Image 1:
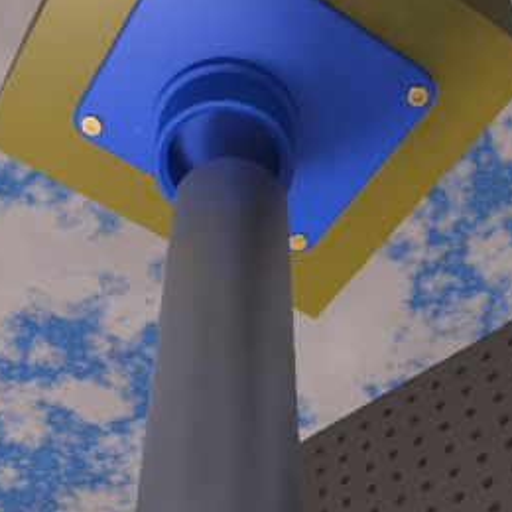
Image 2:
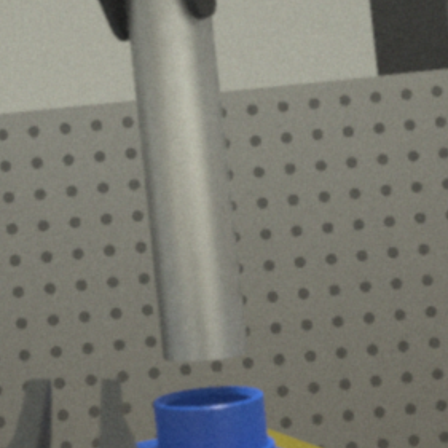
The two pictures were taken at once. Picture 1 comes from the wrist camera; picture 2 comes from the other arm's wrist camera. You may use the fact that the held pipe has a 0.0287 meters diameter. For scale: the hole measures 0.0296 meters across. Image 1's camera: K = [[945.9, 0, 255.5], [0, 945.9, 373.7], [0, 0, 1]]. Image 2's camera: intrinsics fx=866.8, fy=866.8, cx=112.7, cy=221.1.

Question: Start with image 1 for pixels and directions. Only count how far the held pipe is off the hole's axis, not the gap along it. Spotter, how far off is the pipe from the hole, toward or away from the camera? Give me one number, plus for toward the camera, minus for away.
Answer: -4.1 mm
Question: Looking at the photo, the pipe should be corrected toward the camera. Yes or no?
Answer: Yes
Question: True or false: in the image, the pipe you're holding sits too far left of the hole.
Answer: False
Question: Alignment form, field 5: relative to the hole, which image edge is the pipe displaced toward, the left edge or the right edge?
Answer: Right edge
